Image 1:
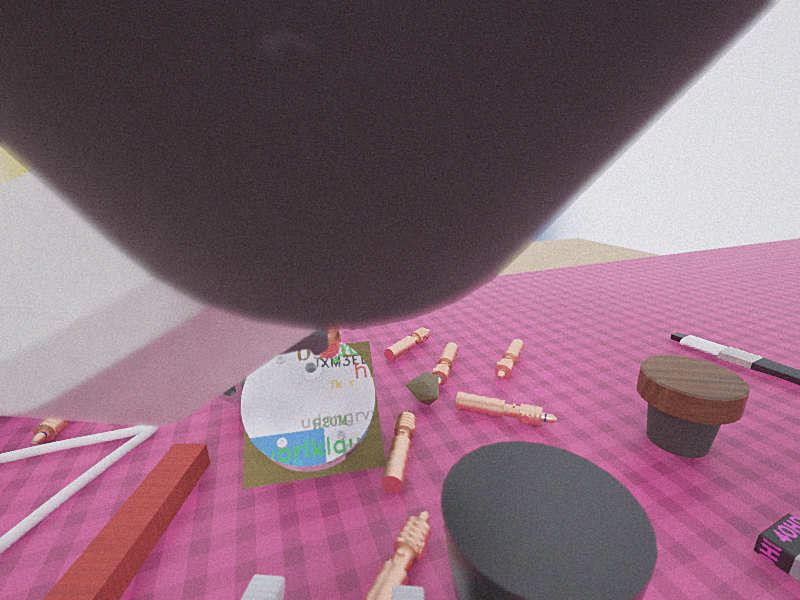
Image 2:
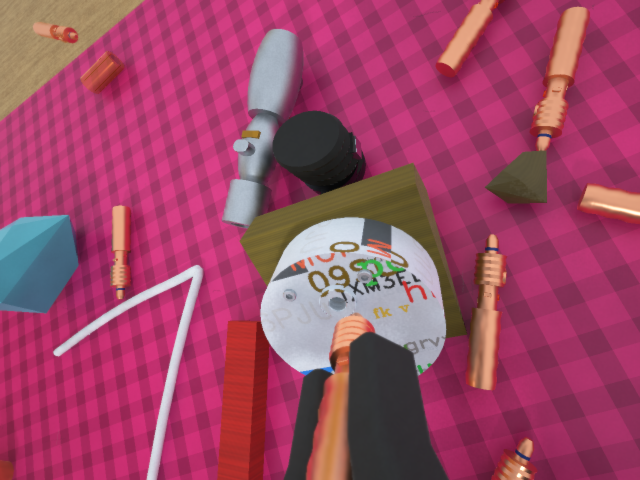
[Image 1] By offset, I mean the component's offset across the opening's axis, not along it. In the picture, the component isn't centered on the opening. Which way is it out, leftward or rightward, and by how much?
Rightward, 8 mm

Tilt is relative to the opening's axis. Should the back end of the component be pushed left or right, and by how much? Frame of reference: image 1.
Left, 4.5°

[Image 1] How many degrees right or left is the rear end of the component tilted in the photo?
4.5° right.

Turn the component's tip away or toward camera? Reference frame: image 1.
away

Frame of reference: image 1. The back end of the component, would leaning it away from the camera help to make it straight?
No

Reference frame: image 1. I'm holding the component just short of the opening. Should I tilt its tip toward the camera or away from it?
Away from the camera.

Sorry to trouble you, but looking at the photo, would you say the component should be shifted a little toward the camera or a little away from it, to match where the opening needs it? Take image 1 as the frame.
toward

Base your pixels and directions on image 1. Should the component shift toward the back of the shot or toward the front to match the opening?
Toward the front

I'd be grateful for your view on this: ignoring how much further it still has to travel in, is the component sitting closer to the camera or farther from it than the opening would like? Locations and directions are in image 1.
farther
